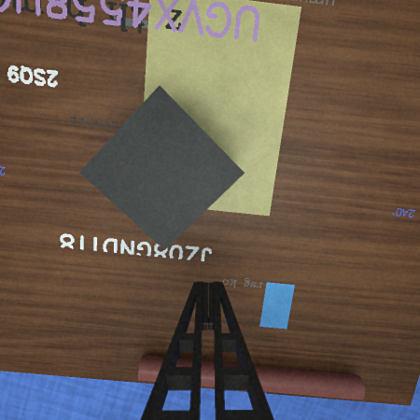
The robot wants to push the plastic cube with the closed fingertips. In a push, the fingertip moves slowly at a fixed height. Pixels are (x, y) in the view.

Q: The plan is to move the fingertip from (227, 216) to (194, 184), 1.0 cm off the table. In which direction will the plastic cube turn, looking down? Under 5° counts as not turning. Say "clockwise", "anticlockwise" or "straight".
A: straight
